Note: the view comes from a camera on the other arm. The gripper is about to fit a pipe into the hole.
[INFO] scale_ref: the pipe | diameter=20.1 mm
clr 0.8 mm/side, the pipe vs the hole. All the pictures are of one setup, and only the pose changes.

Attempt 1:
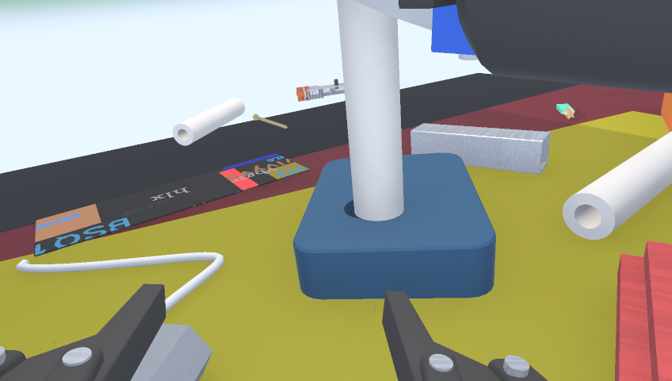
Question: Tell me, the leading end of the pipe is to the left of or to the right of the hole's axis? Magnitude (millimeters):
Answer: 3.7 mm right
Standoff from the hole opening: 0.3 mm

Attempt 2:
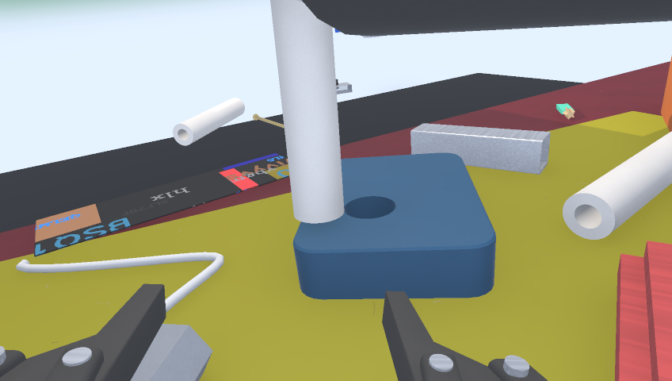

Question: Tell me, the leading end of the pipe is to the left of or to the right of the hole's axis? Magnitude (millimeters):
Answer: 20.8 mm left
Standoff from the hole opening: 3.6 mm

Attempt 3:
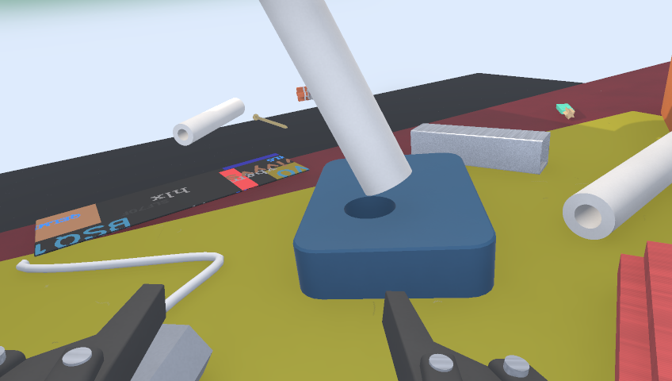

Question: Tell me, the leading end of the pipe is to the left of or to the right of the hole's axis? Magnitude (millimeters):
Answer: 8.1 mm right
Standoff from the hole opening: 13.7 mm

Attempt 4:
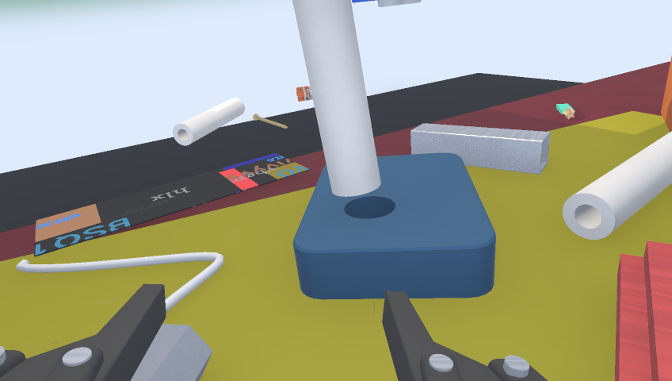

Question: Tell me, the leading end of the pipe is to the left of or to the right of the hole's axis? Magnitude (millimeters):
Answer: 4.7 mm left
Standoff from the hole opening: 10.3 mm

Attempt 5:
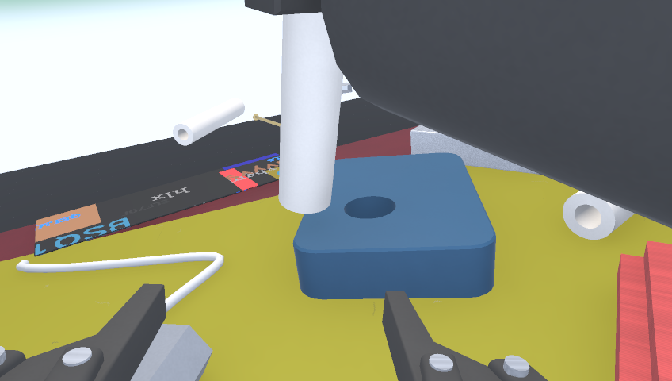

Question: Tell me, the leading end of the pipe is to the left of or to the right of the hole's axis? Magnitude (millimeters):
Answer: 25.5 mm left
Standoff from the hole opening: 11.5 mm

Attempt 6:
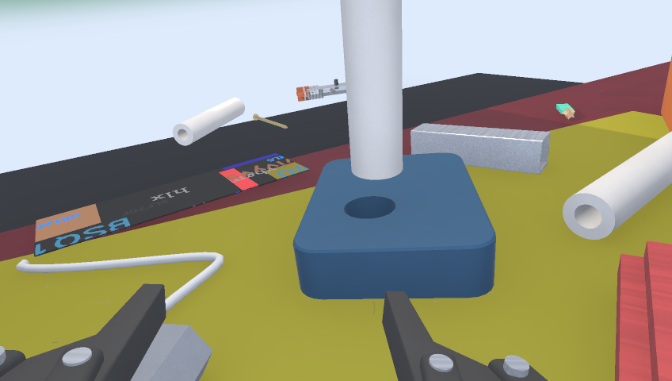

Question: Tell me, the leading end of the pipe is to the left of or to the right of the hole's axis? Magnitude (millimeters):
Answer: 4.1 mm right
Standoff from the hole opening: 18.0 mm

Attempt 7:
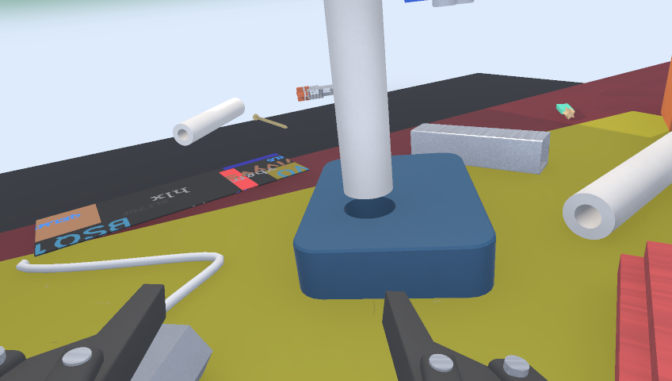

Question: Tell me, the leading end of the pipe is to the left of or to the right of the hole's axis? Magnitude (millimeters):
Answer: 0.0 mm
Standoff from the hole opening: 8.1 mm
